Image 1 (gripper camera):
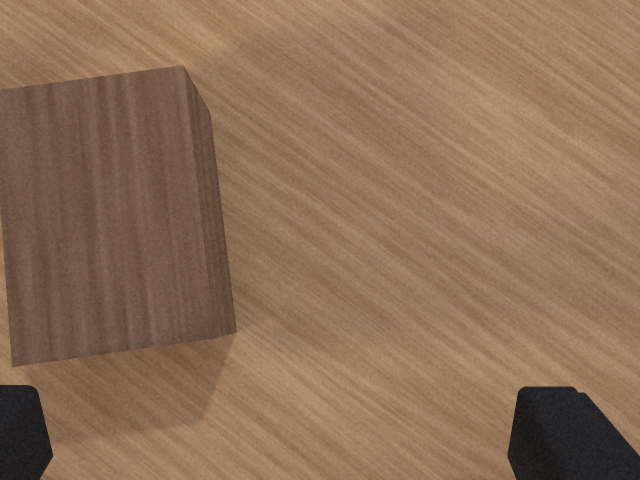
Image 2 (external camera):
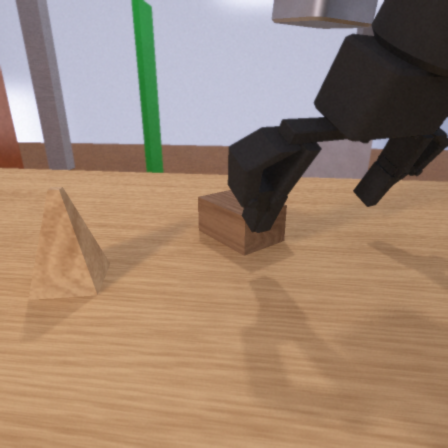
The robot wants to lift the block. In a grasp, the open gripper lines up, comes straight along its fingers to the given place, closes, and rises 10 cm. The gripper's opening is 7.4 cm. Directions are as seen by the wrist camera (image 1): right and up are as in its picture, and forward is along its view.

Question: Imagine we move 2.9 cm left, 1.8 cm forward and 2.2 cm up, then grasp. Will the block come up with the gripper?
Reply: Yes
